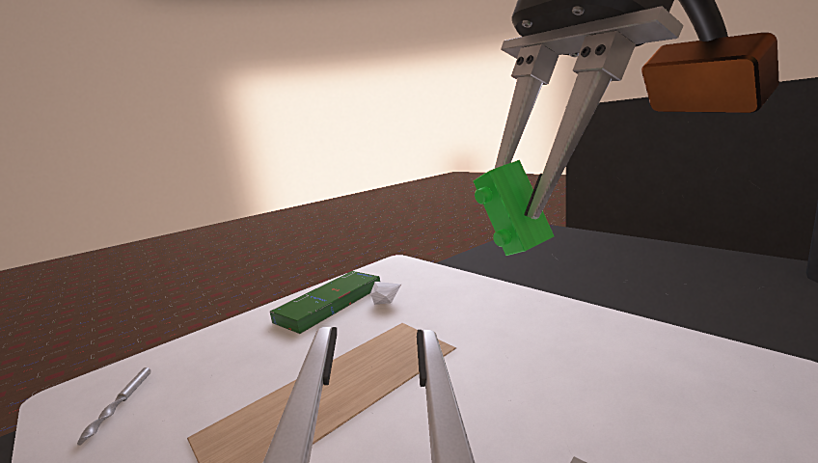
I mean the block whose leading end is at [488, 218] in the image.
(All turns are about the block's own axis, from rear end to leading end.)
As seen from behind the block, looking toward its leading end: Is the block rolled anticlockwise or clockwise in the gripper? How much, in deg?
clockwise, 29°
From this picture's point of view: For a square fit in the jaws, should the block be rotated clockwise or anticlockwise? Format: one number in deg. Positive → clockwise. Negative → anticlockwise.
29
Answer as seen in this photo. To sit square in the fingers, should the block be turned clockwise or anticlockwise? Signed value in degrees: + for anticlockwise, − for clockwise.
-29
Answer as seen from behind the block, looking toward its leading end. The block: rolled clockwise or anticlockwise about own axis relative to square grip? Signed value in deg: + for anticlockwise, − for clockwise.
-29
